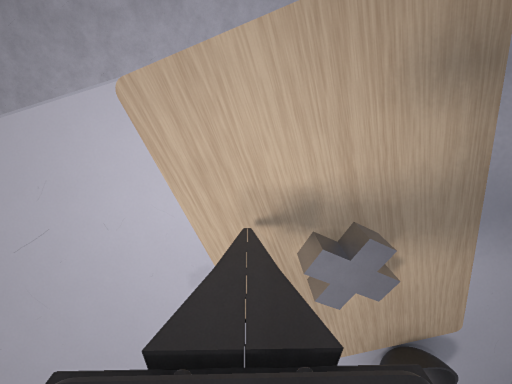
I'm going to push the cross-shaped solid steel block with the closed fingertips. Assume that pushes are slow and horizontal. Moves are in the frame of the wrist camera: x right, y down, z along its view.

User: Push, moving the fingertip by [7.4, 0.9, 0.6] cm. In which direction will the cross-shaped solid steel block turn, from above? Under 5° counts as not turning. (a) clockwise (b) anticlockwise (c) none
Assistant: a

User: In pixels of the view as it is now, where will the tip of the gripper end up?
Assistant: [341, 240]

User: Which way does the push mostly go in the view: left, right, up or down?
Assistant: right

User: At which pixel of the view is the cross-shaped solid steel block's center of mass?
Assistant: [346, 266]
